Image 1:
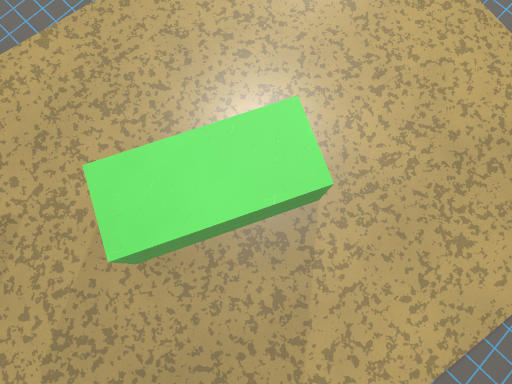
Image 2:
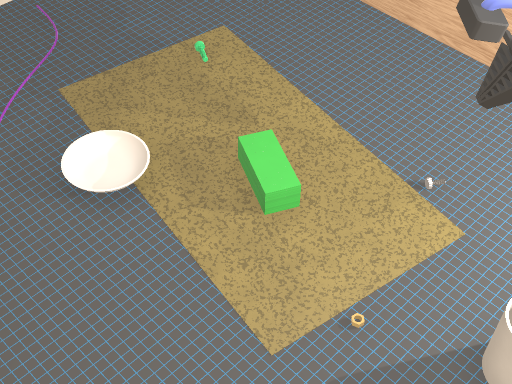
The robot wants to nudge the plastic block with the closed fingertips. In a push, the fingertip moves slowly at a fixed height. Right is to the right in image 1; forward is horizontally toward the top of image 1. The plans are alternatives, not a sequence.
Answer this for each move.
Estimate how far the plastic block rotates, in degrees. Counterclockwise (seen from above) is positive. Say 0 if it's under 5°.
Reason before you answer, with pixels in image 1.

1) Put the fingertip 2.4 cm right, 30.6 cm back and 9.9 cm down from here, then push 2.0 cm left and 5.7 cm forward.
Center of mass: (212, 184)
Path: (235, 316) to (194, 192)
Looking along the push, its line passes 0.9 cm left of the center of mass.
Pushing on the left turns it clockwise.
Answer: -15

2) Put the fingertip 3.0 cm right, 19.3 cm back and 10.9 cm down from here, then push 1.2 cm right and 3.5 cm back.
Center of mass: (212, 184)
Path: (250, 95) to (273, 157)
Looking along the push, its line passes 3.4 cm left of the center of mass.
Pushing on the left turns it clockwise.
Answer: -21

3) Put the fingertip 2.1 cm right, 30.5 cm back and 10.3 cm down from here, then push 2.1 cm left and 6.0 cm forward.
Center of mass: (212, 184)
Path: (229, 312) to (188, 186)
Looking along the push, its line passes 1.2 cm left of the center of mass.
Pushing on the left turns it clockwise.
Answer: -15

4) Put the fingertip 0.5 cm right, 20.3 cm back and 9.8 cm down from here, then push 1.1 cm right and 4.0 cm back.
Center of mass: (212, 184)
Path: (199, 102) to (220, 178)
Looking along the push, its line passes 0.5 cm left of the center of mass.
Pushing on the left turns it clockwise.
Answer: -18
